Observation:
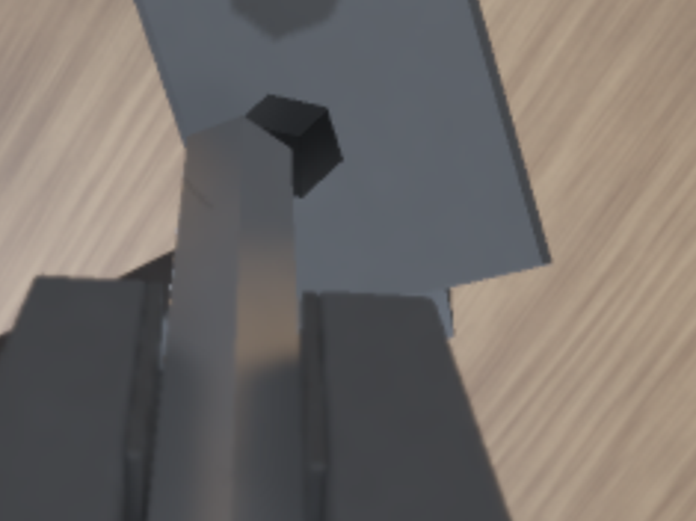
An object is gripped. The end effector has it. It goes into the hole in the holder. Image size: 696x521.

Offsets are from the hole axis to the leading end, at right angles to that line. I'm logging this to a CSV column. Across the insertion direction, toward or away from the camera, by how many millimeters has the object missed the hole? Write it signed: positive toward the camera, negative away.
1.9

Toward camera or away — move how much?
1.9 mm away from the camera.

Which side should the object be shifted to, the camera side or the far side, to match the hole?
The far side, 1.9 mm.

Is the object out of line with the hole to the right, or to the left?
left

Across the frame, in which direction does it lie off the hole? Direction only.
left

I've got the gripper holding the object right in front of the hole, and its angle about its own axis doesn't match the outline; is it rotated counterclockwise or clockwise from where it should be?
It's rotated 23° clockwise from where it should be.
